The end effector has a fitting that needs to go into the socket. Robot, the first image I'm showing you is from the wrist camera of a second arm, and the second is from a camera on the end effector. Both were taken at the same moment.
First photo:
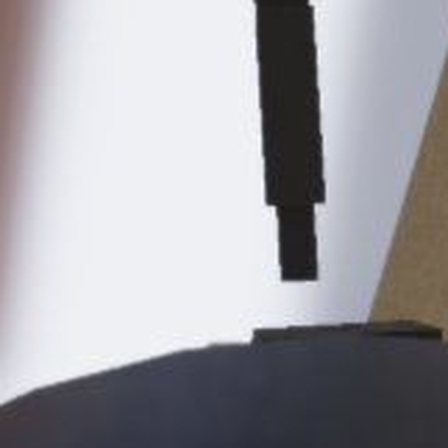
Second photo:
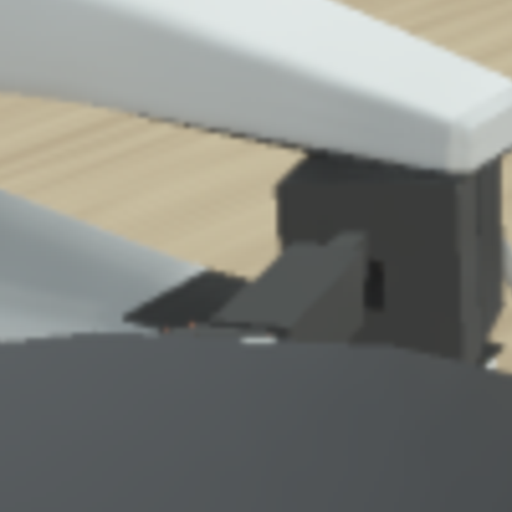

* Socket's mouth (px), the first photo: (341, 328)
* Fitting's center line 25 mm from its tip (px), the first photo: (285, 39)
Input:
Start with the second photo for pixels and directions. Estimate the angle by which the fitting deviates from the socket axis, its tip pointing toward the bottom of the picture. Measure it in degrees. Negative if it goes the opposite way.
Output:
1
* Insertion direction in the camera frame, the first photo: [0.05, 1.00, 0.04]
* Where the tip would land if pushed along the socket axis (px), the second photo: (367, 237)
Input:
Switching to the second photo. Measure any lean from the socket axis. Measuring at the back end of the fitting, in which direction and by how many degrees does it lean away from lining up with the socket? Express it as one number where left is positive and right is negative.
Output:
+2°
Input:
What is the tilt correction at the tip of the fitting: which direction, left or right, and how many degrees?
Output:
Left, 2°
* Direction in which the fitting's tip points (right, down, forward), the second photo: [0.43, -0.25, 0.87]
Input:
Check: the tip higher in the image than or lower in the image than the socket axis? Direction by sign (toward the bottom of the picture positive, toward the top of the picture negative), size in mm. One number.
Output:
-4.2
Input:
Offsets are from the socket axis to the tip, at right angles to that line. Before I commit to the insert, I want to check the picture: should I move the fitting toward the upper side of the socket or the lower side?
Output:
Move it toward the lower side in the picture.
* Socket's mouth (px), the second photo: (369, 285)
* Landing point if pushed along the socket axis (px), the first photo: (301, 330)
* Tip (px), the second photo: (354, 255)
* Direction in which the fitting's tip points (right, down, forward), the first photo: [0.06, 1.00, 0.08]
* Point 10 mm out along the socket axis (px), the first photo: (337, 231)
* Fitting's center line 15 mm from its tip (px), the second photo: (302, 309)
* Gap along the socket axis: 5.1 mm
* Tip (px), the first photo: (299, 281)
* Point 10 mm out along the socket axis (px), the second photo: (342, 322)
